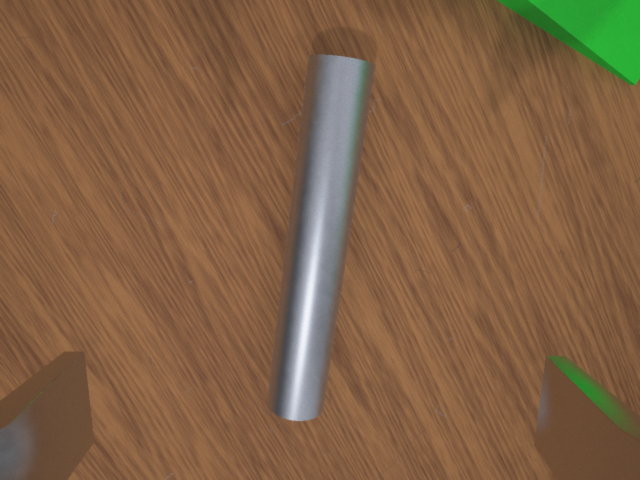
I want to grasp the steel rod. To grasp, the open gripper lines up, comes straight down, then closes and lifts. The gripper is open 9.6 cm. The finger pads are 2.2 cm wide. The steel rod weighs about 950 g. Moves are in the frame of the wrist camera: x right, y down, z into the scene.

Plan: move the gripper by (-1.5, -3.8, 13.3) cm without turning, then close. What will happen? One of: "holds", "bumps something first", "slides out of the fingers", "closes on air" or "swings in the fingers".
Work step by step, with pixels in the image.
Open fingertips: (189, 231) and (384, 233)
Their height above the table: 1.0 cm
Way in: clear.
The fingers overlap it by 2.0 cm from their tips.
Width at the pads: 3.1 cm
Once gripped, the pads press on it about 5° from head-on.
Weight: about 950 g
Center of mass: (316, 246), 0.6 cm horizontally from the middle of where it's gripped
The pads can hold that.
Answer: holds

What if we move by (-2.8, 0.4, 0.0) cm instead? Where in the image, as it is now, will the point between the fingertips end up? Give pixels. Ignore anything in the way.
(185, 417)
